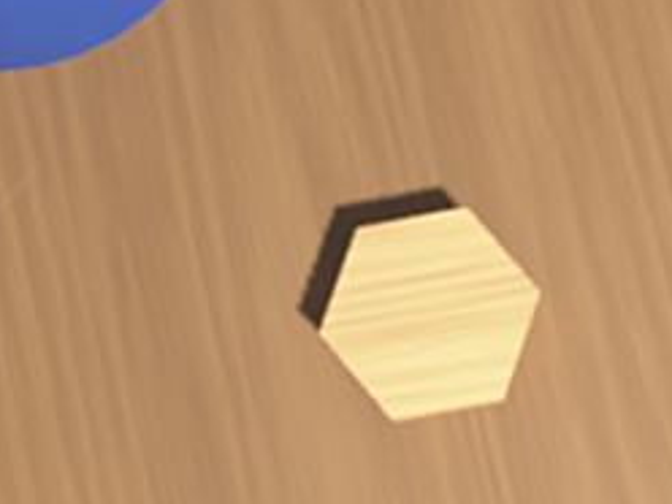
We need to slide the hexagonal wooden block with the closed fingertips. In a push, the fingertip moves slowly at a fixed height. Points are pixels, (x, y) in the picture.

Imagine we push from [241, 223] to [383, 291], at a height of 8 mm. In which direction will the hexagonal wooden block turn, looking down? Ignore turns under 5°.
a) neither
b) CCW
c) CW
a
